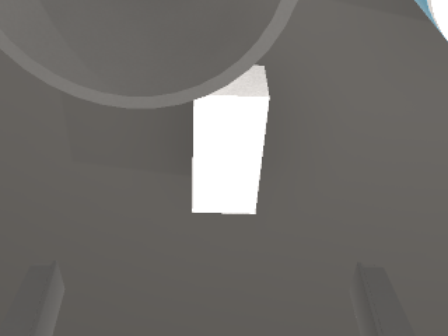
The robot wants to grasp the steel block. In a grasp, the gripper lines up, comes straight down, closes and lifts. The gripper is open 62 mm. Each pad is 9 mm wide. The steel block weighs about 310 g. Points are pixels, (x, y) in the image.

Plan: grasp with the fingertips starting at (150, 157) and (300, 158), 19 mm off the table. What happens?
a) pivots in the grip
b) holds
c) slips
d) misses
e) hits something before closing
b
